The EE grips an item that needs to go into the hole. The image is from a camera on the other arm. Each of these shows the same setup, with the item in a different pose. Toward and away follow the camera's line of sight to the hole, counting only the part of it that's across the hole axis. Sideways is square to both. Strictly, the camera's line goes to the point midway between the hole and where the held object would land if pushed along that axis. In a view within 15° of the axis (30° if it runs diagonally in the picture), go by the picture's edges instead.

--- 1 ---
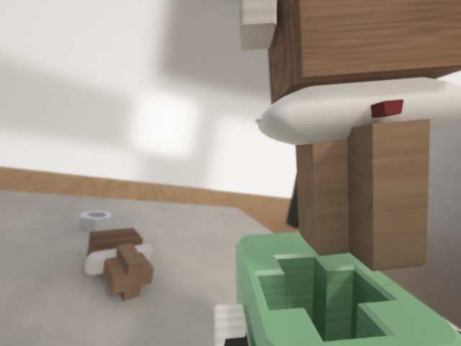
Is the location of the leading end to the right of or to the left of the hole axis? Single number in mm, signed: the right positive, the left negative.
9.2
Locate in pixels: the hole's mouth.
(317, 283)
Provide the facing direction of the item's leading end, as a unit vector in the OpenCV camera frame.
[0.09, 0.99, 0.12]
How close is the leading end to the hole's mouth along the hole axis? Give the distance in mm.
9.7 mm

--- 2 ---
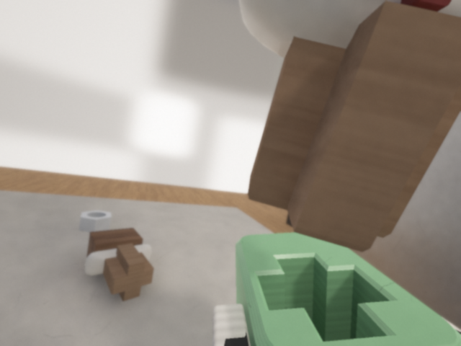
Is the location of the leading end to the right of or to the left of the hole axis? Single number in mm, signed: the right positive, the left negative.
-2.6
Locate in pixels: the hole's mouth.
(317, 283)
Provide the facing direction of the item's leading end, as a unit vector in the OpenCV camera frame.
[-0.24, 0.92, 0.29]
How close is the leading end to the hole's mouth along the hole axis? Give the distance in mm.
23.6 mm

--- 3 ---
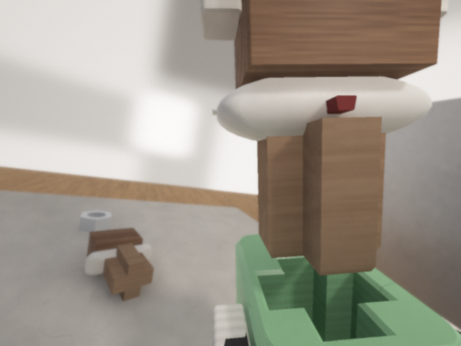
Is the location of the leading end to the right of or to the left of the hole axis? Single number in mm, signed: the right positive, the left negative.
-1.0
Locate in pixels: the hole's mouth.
(317, 283)
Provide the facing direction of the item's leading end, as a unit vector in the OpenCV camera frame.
[0.04, 0.99, 0.11]
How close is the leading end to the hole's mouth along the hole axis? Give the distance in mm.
10.2 mm

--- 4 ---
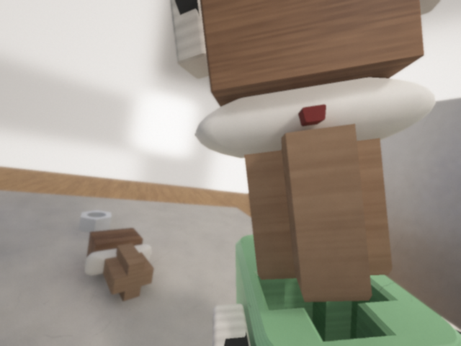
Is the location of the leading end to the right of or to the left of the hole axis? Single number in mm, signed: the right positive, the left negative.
-0.7
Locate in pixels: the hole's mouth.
(317, 283)
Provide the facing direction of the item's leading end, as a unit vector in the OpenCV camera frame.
[0.11, 0.99, 0.03]
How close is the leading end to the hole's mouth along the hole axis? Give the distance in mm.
7.3 mm

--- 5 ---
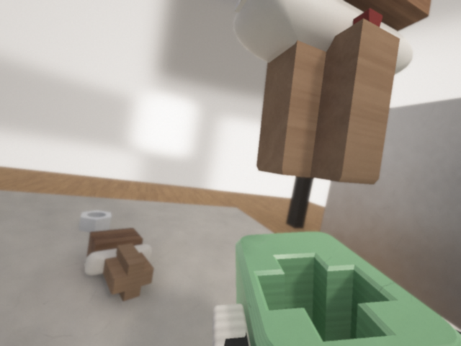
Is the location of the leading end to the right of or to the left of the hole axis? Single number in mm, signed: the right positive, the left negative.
-2.5
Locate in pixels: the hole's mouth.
(317, 283)
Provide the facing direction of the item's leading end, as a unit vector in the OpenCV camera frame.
[-0.10, 0.99, 0.06]
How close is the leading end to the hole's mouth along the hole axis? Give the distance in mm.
29.0 mm

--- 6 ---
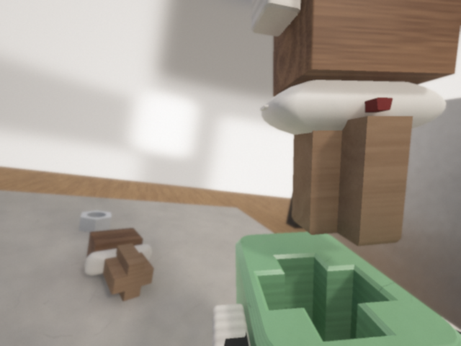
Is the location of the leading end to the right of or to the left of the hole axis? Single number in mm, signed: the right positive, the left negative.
5.9
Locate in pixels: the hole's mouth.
(317, 283)
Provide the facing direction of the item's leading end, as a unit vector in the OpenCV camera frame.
[0.02, 0.99, 0.13]
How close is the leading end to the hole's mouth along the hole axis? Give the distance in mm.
12.0 mm

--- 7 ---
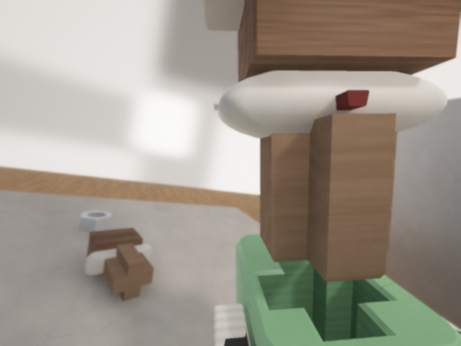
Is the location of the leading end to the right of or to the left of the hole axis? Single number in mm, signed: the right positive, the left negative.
0.0
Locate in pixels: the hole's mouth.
(317, 283)
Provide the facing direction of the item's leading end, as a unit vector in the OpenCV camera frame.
[0.02, 0.99, 0.11]
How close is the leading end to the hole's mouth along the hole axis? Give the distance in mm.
10.5 mm

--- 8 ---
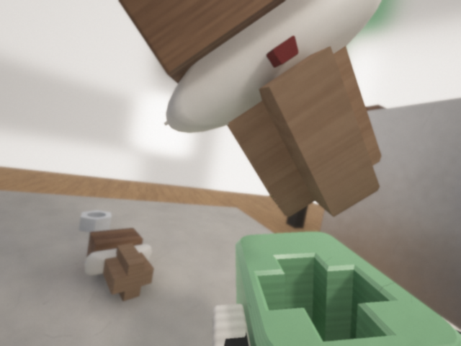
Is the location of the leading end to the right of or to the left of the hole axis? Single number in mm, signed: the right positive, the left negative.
0.3
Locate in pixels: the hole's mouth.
(317, 283)
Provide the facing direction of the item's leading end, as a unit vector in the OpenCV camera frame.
[0.52, 0.78, 0.35]
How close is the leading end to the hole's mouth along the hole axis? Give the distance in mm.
27.1 mm
